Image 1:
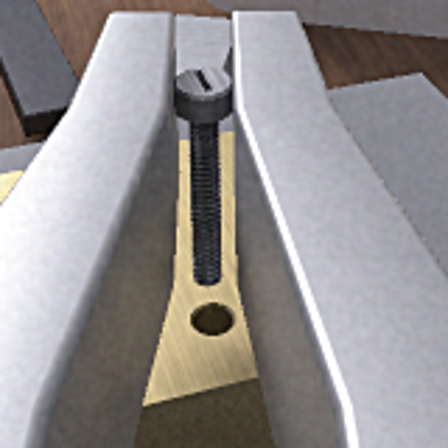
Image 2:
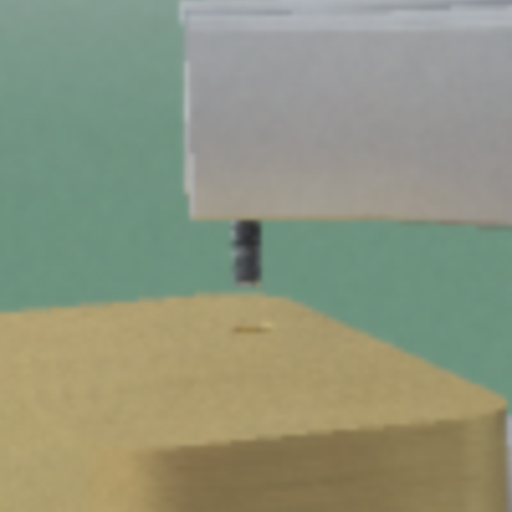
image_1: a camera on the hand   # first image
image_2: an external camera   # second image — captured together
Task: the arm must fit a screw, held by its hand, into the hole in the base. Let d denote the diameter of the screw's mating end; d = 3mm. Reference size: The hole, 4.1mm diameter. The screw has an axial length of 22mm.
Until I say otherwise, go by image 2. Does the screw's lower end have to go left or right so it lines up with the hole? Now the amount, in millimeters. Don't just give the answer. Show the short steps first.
Lower end at (247, 284), hole at (255, 329)
Gap along the axis ≈ 4.4 mm
Pushed straight in, it lands at (248, 330)
Its miss has a component of 6.6 px left
Scale that way ≈ 10.55 px/mm
Offset = 6.6 / 10.55 = 0.6 mm
Answer: Right, 0.6 mm
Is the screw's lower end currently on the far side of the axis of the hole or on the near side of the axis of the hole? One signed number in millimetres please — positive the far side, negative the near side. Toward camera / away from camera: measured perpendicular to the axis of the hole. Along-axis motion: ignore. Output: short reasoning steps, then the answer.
Image 2: lower end at (247, 284), hole at (255, 329)
Image 1: lower end at (207, 277), hole at (213, 319)
Let g be the gap along the axis, d the offset away from image 2's camera, and s the offset to the right in image 2
s ≈ -0.6 mm
In image 2 it looks 4.2 mm out along the axis: 0.98 g + 0.19 d = 4.2
In image 1 it looks -0.5 mm across the axis (right is positive): 1.0 d - 0.06 s = -0.5
Solving: g = 4.4 mm, d = -0.5 mm
Answer: -0.5
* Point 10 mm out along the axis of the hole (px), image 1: (211, 233)
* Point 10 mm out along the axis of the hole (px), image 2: (253, 224)
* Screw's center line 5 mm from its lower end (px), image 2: (246, 231)
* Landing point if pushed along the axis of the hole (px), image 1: (208, 314)
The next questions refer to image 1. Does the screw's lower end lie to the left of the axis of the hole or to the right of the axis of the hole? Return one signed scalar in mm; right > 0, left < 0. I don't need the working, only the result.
-0.5
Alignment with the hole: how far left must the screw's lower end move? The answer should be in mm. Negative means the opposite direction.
-0.5
